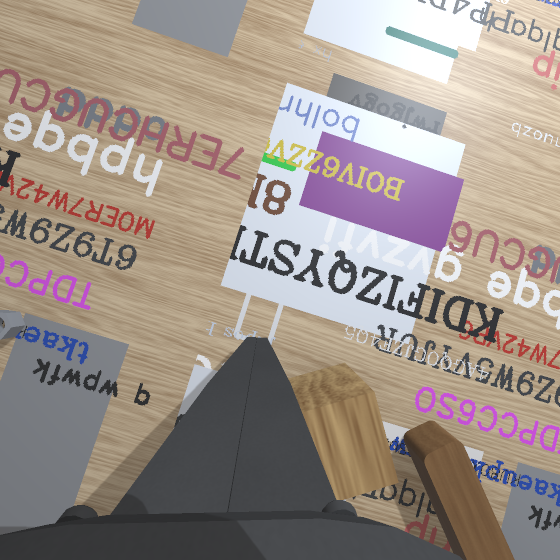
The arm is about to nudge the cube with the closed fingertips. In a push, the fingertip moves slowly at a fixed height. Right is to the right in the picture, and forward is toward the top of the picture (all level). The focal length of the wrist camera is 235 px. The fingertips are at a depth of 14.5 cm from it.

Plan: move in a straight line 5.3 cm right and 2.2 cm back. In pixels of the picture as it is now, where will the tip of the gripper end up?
(342, 381)

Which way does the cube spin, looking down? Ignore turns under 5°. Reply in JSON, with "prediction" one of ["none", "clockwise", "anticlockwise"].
{"prediction": "clockwise"}

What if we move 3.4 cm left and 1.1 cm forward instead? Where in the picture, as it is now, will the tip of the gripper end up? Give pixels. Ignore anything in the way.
(201, 329)
